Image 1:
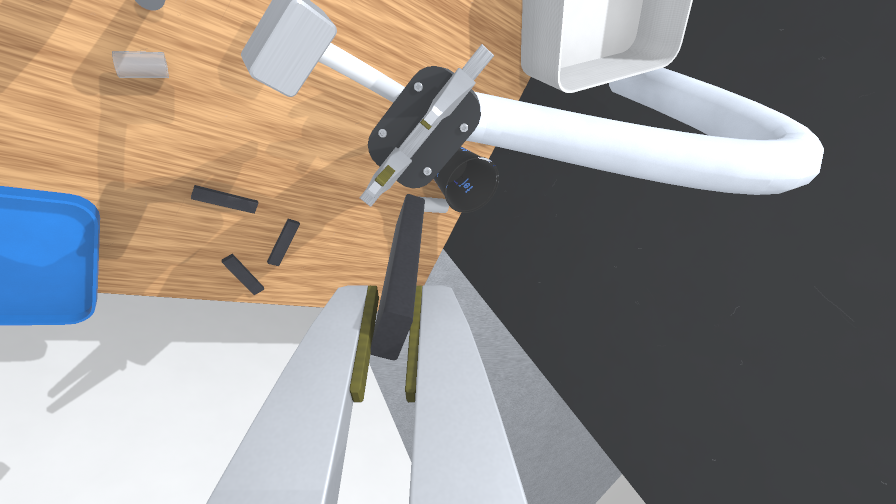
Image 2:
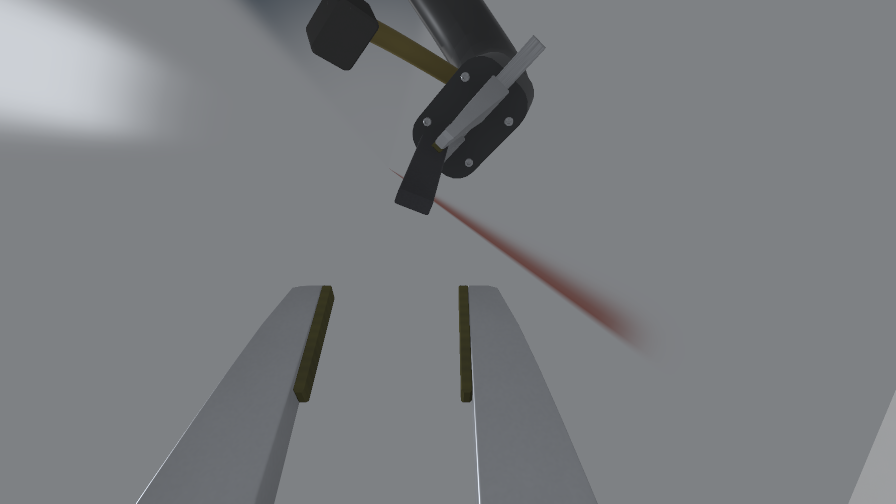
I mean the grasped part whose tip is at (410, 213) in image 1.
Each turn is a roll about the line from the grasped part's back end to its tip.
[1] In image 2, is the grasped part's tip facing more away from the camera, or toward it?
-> Toward
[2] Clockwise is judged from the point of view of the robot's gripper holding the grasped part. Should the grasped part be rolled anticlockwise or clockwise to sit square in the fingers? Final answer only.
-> Anticlockwise
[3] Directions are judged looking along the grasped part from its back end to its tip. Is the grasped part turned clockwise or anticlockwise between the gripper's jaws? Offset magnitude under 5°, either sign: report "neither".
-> Clockwise
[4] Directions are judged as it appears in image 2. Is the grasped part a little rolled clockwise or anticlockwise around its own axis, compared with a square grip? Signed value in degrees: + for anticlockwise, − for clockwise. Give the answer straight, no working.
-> 19
